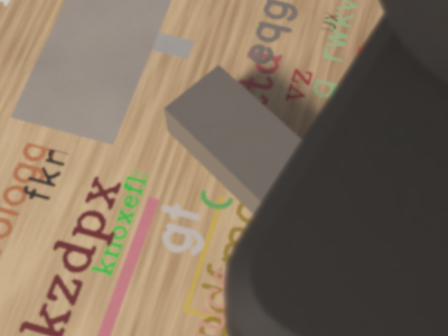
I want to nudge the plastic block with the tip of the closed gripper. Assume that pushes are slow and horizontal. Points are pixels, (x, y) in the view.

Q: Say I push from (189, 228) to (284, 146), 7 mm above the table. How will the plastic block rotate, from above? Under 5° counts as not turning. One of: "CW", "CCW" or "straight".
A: CCW
